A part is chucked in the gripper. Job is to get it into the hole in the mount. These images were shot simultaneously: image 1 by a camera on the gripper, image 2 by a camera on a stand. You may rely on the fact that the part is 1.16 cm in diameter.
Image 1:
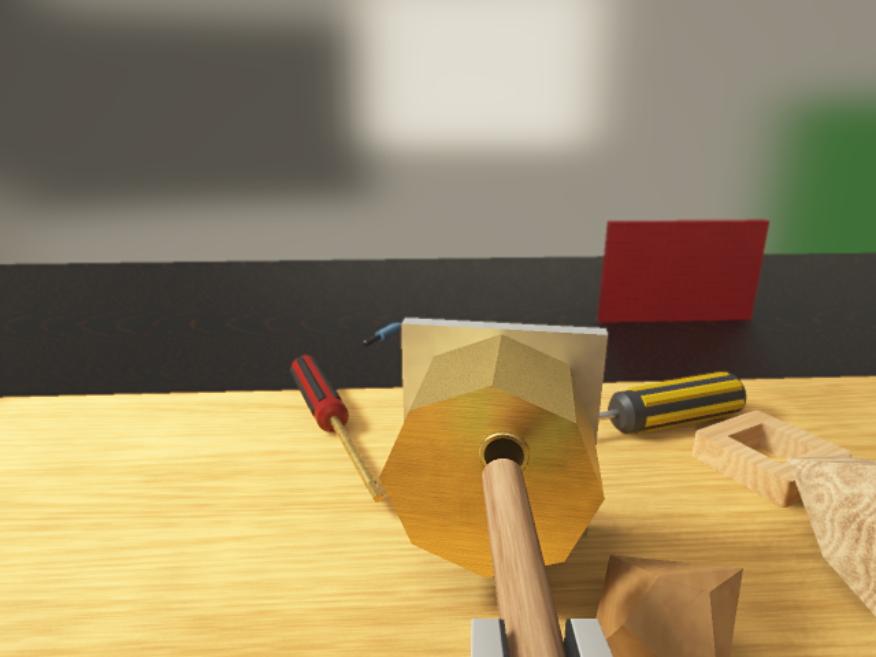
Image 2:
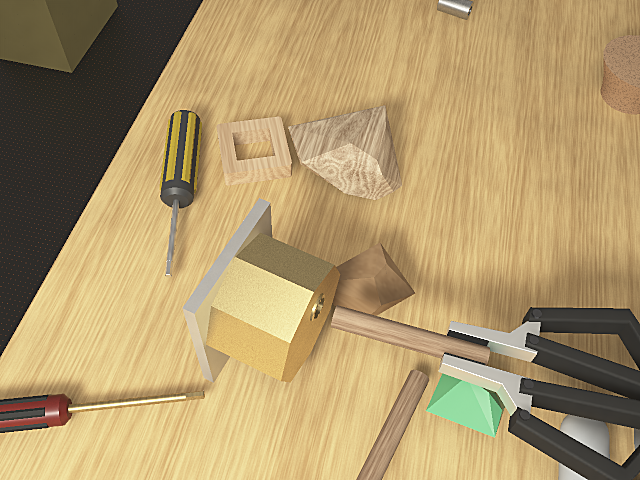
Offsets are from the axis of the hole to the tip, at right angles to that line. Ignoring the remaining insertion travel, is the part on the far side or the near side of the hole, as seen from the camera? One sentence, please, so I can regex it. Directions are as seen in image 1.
It is on the far side.
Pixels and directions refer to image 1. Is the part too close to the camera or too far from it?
Too far
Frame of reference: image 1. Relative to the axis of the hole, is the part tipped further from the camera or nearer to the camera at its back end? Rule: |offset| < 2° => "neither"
neither
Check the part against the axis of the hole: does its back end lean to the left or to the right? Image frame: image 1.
Right
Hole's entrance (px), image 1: (503,455)
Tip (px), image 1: (502,476)
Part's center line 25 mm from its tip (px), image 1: (513,535)
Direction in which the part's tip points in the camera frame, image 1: [0.00, -0.33, 0.94]
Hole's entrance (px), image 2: (319,308)
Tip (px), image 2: (334,316)
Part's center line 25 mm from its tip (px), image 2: (382,329)
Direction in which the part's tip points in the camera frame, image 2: [-0.96, -0.25, 0.15]
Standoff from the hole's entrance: 8.3 mm
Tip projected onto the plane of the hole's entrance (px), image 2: (319,309)
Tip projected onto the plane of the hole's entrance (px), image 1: (504,460)
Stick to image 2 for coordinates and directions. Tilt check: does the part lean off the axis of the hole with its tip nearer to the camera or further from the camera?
Nearer
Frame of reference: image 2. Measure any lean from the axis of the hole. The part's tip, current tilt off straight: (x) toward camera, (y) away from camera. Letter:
x
